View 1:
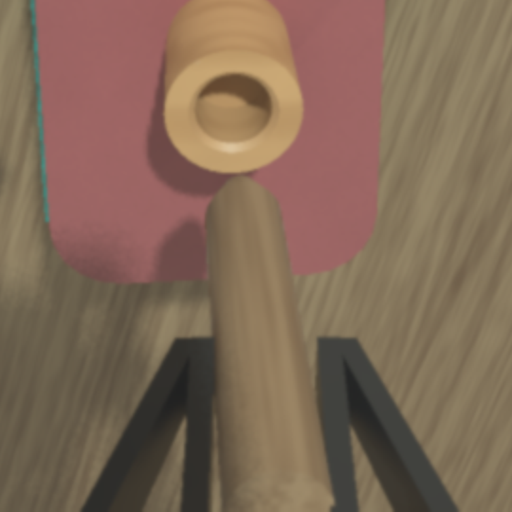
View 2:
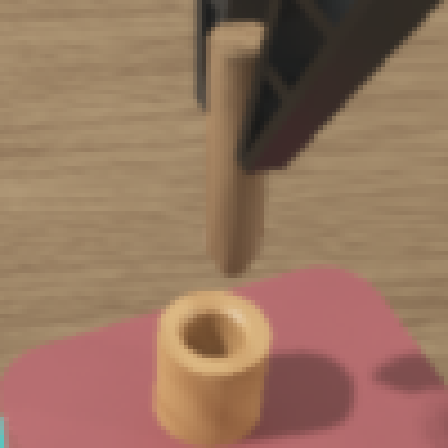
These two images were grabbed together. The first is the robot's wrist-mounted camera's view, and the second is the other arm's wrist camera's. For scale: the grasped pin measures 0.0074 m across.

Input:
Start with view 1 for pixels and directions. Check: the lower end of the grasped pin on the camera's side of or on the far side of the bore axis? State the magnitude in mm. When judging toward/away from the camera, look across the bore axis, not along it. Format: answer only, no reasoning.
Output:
1.8 mm to the far side
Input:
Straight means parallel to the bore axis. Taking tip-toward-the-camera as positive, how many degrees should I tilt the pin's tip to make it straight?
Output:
2 degrees
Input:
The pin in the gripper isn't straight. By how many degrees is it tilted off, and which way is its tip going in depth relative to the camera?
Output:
2°, tip away from the camera
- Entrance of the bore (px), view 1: (234, 112)
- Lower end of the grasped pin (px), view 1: (239, 190)
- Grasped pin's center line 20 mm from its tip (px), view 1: (257, 335)
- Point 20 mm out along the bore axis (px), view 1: (245, 231)
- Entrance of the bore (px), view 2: (214, 331)
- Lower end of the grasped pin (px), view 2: (232, 268)
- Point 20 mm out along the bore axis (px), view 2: (224, 224)
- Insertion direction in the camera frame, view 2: [-0.04, 0.59, 0.80]
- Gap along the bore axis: 11.5 mm
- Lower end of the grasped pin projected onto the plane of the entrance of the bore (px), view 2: (226, 328)
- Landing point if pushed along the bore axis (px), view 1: (233, 126)
